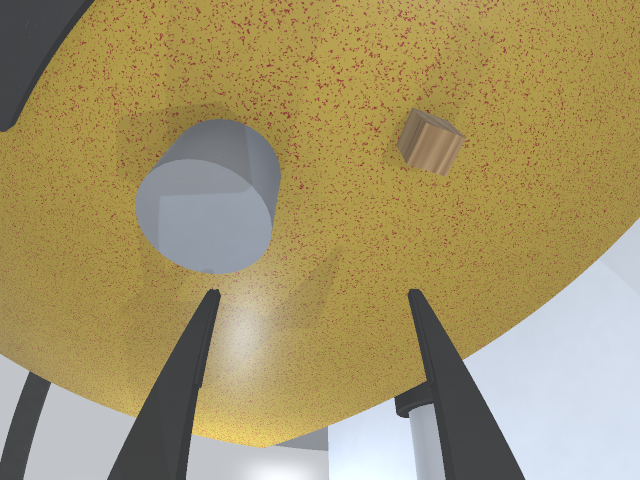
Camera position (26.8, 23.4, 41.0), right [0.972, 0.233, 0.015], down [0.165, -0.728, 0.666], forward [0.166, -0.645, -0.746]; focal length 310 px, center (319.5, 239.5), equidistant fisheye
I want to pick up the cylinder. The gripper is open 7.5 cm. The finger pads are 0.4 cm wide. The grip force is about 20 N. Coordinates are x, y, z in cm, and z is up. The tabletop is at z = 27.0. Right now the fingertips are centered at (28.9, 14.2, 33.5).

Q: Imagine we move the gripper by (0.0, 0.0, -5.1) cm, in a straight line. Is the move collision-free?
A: No

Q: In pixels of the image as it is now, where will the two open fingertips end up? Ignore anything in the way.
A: (241, 214) and (386, 214)

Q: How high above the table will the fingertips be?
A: 1.4 cm
